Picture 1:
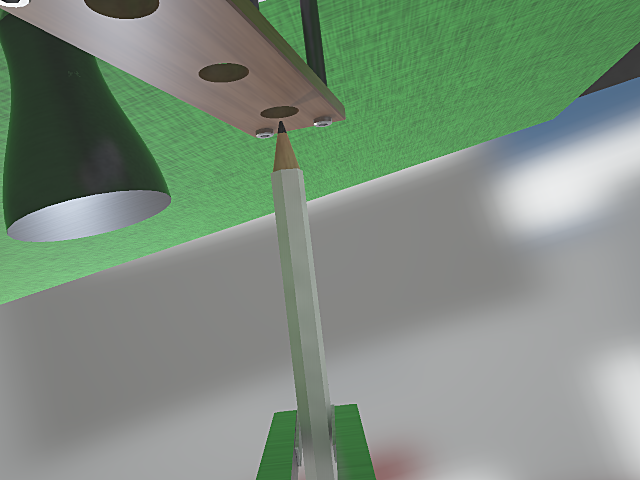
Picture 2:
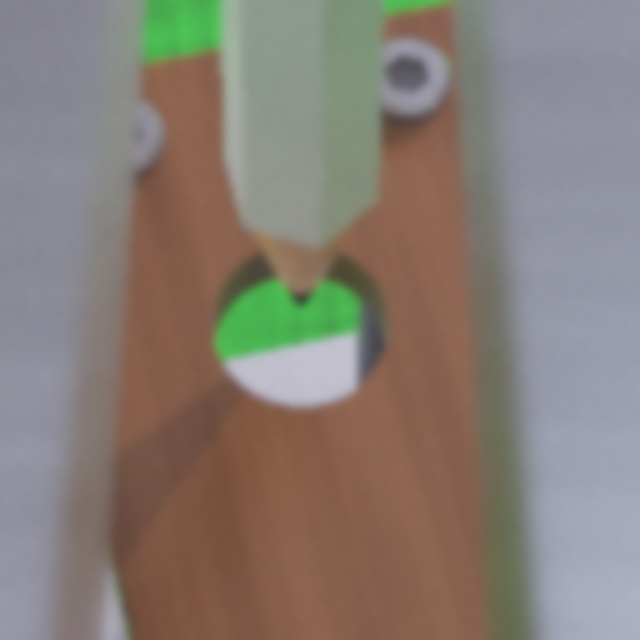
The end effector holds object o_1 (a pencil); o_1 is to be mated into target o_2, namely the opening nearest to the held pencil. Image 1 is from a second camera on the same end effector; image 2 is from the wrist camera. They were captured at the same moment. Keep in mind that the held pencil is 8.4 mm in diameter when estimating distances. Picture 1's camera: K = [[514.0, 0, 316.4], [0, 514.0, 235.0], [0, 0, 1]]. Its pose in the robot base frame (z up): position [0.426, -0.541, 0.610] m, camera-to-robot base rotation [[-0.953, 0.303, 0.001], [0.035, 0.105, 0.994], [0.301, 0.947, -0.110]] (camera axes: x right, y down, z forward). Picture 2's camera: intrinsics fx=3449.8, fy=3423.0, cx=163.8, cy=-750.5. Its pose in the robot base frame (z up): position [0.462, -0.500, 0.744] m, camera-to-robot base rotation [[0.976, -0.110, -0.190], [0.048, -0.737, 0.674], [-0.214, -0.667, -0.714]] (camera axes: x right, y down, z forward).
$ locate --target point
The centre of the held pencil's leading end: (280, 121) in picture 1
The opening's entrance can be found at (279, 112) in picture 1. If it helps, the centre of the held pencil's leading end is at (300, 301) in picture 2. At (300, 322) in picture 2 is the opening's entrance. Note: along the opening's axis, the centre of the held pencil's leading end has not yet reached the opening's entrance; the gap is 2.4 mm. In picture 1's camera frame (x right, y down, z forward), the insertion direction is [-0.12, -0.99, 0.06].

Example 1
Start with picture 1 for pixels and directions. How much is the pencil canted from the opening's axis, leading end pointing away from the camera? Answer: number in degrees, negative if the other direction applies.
0

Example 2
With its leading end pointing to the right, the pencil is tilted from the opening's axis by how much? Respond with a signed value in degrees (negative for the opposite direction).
0

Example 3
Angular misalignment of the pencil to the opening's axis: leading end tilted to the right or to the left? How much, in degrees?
0°
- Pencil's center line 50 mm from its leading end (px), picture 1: (303, 316)
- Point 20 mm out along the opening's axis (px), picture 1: (288, 189)
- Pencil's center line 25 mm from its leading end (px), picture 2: (301, 57)
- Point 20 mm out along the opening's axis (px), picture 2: (302, 135)
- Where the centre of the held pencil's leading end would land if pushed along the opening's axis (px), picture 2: (300, 321)
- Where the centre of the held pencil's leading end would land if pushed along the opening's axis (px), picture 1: (279, 112)
